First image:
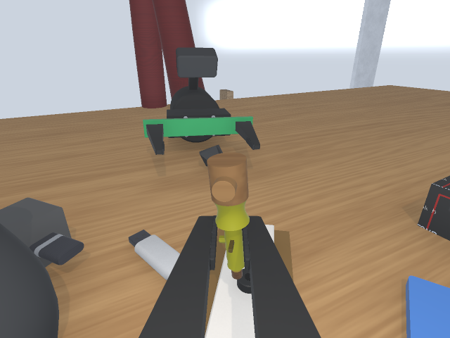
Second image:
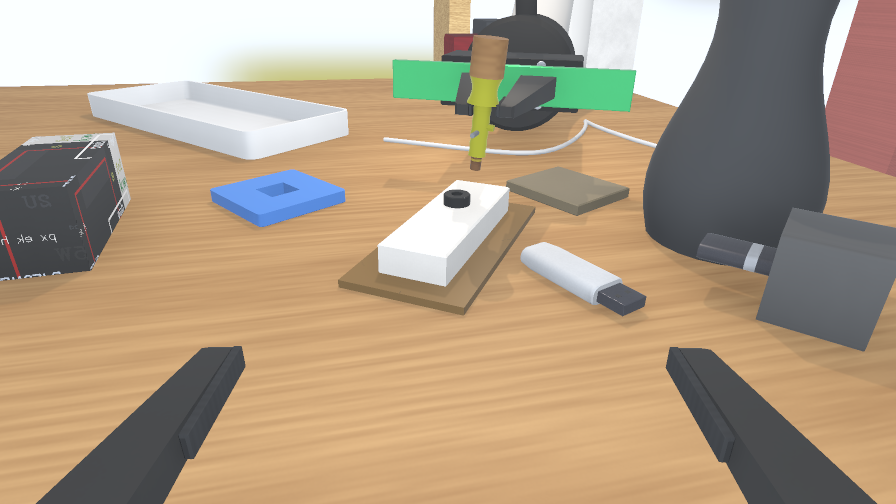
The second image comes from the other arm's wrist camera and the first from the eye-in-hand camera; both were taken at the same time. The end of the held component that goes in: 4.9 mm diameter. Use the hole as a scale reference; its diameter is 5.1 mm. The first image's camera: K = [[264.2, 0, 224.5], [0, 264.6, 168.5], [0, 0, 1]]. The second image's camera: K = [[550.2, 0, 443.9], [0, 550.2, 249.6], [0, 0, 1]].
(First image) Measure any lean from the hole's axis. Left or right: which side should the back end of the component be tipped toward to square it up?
Right
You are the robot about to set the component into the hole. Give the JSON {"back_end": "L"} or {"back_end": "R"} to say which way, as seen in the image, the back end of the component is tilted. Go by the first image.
{"back_end": "L"}
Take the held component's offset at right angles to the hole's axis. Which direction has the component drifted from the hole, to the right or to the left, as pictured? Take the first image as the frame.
It has drifted to the left.
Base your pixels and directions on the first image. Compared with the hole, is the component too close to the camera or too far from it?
Too close
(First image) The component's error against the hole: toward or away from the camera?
Toward
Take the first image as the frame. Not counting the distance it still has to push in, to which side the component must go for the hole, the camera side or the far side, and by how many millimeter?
To the far side, 8.8 mm.
